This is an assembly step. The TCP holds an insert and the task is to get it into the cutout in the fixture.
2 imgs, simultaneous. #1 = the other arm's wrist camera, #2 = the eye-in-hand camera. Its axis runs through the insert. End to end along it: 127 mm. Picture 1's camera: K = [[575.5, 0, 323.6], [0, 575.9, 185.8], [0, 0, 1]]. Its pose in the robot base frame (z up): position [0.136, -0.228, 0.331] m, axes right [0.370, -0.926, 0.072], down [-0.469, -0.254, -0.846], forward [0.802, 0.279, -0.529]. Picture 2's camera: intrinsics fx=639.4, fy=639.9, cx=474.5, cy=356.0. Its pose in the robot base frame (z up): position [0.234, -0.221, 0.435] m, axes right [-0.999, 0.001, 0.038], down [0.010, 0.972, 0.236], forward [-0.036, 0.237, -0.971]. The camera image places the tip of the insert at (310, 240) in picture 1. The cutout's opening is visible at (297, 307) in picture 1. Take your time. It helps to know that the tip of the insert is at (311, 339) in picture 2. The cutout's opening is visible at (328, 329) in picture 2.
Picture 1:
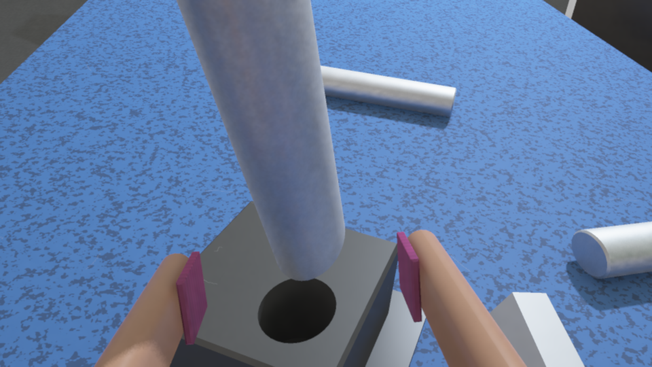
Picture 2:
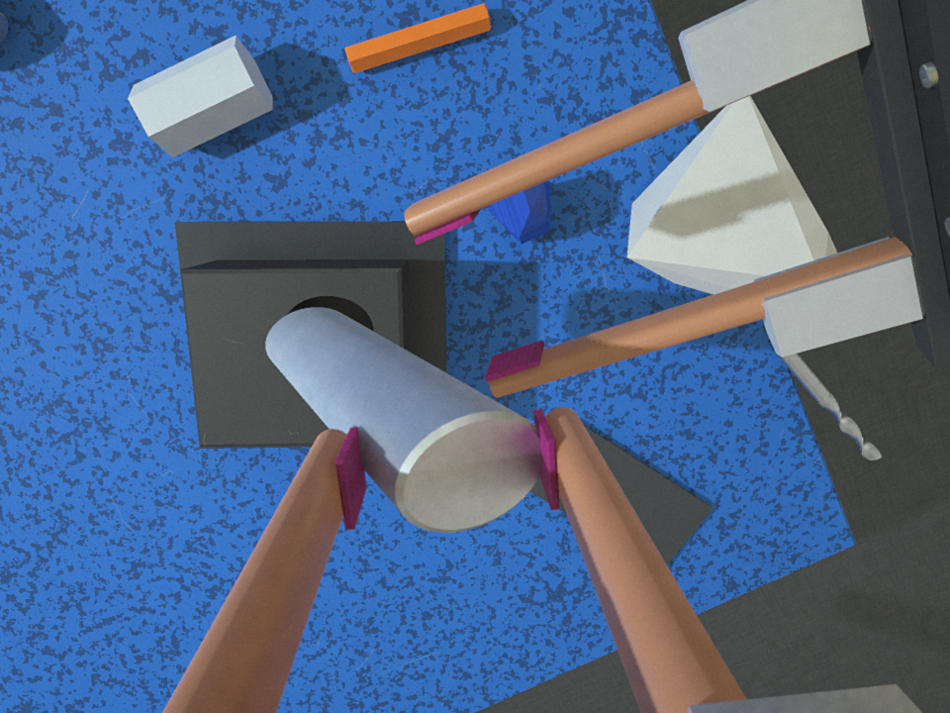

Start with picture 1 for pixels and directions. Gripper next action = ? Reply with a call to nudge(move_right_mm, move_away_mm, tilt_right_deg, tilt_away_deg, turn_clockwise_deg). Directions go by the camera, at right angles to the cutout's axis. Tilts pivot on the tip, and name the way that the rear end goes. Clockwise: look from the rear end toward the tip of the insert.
nudge(-2.8, 1.2, 10, 24, 5)

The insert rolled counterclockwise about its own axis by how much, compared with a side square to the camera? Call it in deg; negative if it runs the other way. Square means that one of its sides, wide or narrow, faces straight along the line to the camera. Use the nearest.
-30
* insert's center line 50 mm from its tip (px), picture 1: (287, 151)
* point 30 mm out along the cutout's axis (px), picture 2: (313, 346)
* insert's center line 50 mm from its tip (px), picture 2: (353, 373)
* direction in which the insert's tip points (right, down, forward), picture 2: [-0.47, -0.22, 0.86]
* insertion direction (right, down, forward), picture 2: [-0.04, -0.24, 0.97]
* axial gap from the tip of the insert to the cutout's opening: 33.3 mm
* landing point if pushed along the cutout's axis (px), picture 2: (328, 322)
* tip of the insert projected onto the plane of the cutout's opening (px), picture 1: (305, 310)
